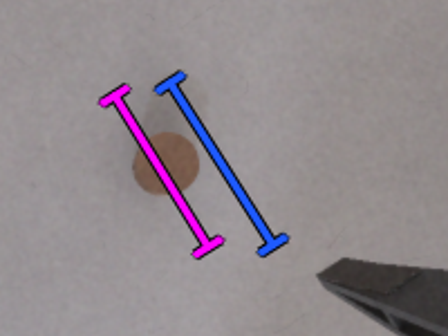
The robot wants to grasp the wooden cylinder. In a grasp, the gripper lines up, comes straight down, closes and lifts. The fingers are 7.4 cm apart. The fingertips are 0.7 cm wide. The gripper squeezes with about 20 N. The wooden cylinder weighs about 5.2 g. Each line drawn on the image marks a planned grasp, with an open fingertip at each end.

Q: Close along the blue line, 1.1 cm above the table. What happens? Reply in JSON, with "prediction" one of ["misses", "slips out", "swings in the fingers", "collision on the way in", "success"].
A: {"prediction": "misses"}
